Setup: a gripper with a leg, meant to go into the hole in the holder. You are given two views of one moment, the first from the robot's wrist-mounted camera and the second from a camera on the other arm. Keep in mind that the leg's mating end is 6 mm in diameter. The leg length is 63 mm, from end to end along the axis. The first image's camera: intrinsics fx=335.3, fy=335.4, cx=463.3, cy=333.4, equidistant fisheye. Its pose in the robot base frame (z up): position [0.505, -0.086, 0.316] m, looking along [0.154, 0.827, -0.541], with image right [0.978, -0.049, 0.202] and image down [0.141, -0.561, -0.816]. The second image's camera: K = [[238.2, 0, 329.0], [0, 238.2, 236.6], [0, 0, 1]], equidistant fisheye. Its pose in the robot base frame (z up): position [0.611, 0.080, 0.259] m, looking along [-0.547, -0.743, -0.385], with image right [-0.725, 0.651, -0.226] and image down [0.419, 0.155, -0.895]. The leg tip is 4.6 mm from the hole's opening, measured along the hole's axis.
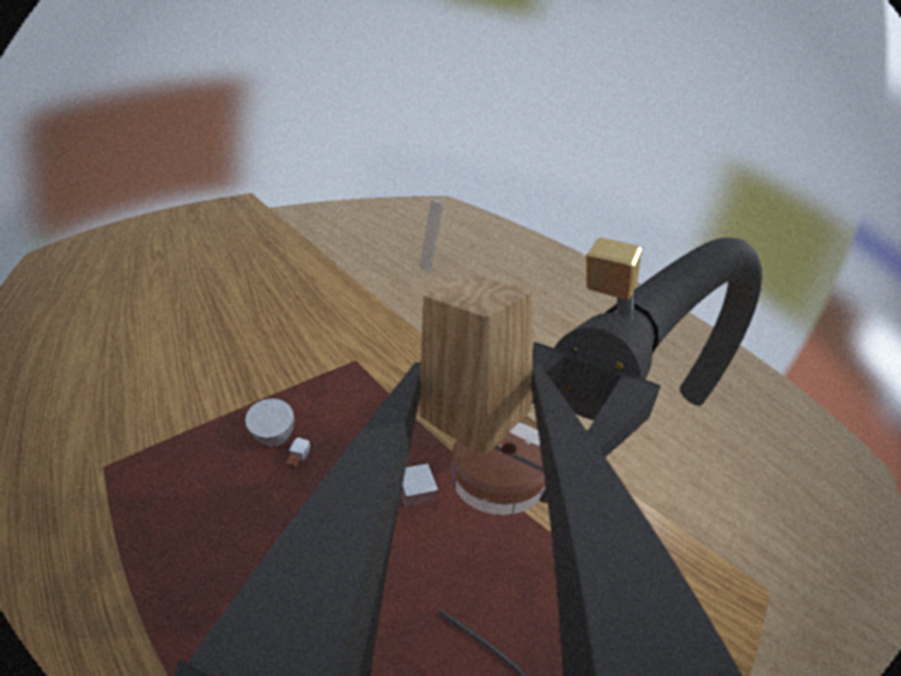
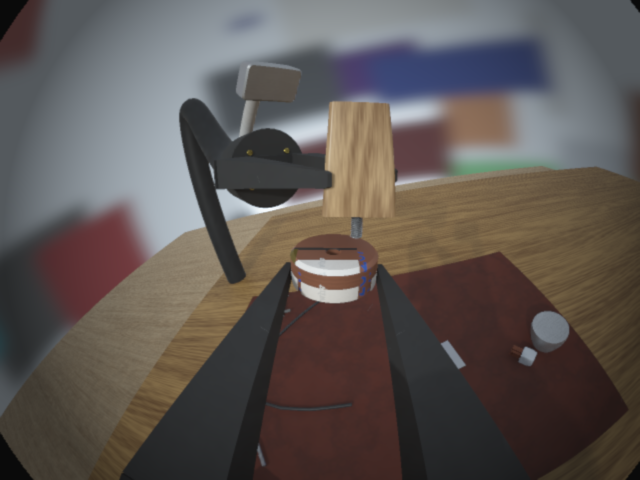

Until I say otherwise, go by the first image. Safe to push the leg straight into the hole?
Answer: No. Swing the leg's back end 3° further from the camera, pivoting on its leading end. Move the leg 14 mm to the right. Then guide it straight in.
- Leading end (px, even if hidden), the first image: (475, 438)
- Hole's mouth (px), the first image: (508, 448)
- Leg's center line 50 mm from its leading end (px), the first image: (477, 330)
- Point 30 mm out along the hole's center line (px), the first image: (515, 389)
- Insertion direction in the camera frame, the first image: [-0.02, 0.90, 0.43]
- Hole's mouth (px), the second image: (333, 251)
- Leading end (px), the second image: (356, 236)
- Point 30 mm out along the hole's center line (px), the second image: (334, 189)
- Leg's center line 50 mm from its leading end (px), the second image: (358, 134)
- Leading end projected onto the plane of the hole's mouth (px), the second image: (355, 244)
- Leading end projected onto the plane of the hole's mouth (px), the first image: (475, 446)
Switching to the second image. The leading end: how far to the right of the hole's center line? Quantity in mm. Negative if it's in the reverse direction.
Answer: 11
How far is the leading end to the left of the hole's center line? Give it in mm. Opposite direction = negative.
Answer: -11
